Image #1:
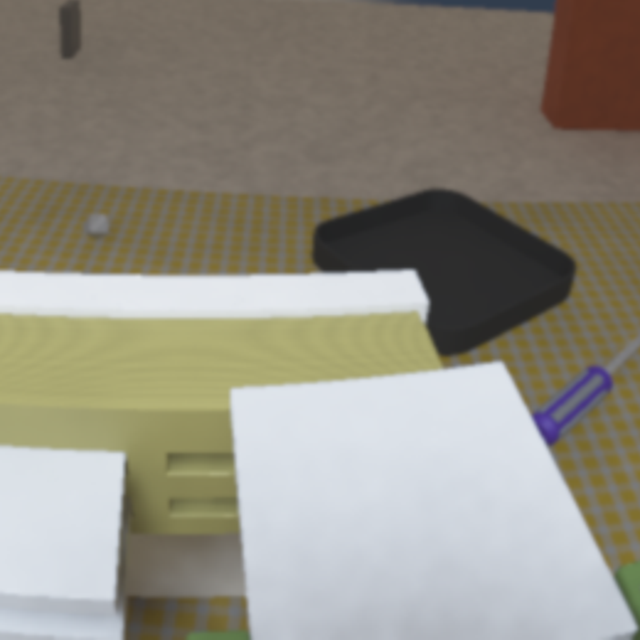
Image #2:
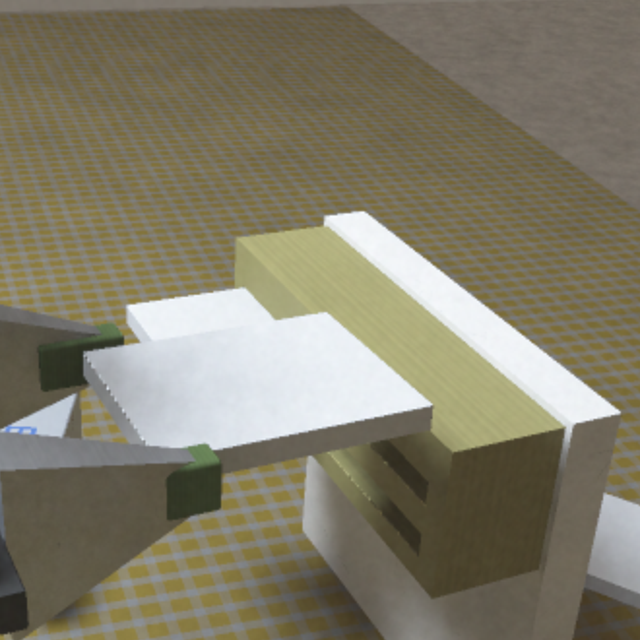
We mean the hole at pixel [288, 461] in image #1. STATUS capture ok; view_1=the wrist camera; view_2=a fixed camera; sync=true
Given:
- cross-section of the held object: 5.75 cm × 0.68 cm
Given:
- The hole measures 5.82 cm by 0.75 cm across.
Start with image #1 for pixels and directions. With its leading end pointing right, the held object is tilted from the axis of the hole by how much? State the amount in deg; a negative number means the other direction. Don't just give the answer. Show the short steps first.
Leading end at [369, 389]
50 mm back along its center line: [426, 583]
If it were straight, that would be at [426, 583]
The difference has a component of 0.0 px right
At about 6.2 px/mm, that's 0.0 / 6.2 = 0.0 mm
Its tail end leans asin(0.0 / 50) = 0° that way
Final answer: 0
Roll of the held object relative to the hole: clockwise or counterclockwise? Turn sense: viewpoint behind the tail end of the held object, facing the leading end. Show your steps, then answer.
Across its leading end, its midline runs from [231, 400] to [499, 373]
Matched to the hole, that would run from [231, 395] to [498, 377]
So it's rolled about 3° counterclockwise
Final answer: counterclockwise
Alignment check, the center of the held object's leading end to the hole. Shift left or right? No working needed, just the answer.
left
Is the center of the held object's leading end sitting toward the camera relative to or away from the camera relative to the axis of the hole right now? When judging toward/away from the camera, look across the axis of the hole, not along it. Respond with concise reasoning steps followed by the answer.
Image #1: leading end at [369, 389], hole at [288, 461]
Image #2: leading end at [375, 367], hole at [374, 438]
Let g be the gap along the axis, d the offset away from image #1's camera, and s the offset to the right in image #1
s ≈ 21.0 mm
In image #1 it looks -12.5 mm out along the axis: 0.75 g + 0.66 d - 0.05 s = -12.5
In image #2 it looks -18.2 mm across the axis (down is positive): 0.91 d + 0.41 s = -18.2
Solving: g = 10.7 mm, d = -29.5 mm
Final answer: toward
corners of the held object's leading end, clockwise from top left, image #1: [230, 388], [501, 361], [496, 385], [231, 411]
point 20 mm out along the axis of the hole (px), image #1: [298, 524]
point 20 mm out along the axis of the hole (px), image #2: [311, 452]
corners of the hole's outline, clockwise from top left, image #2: [330, 379], [427, 482], [424, 505], [328, 400]
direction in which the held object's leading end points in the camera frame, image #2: [0.91, -0.16, 0.39]
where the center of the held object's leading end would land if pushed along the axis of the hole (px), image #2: [411, 360]
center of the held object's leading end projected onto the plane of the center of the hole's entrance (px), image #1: [360, 358]
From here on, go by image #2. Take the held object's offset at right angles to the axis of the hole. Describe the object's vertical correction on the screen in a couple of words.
Move it down
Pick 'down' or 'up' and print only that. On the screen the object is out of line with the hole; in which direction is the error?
up
